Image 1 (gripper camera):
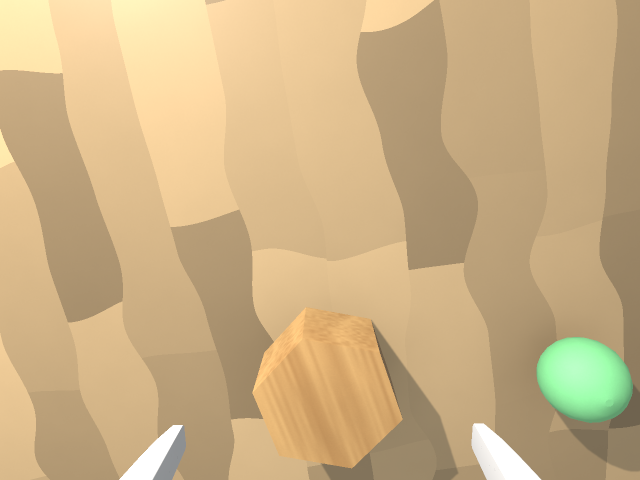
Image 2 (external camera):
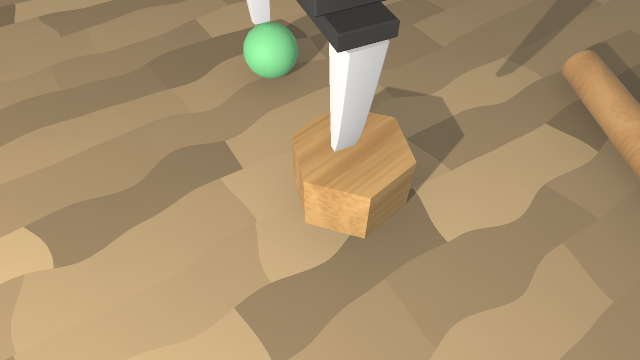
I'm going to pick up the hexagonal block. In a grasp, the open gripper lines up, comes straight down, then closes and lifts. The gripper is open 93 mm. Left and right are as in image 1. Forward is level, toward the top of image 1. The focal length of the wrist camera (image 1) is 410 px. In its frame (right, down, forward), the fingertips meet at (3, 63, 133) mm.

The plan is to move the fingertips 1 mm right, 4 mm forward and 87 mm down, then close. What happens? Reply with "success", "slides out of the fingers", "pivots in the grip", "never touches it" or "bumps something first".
slides out of the fingers

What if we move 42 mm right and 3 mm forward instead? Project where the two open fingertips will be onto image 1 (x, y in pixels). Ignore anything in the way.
(314, 429) and (605, 427)

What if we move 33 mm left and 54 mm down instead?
(152, 354) and (357, 353)
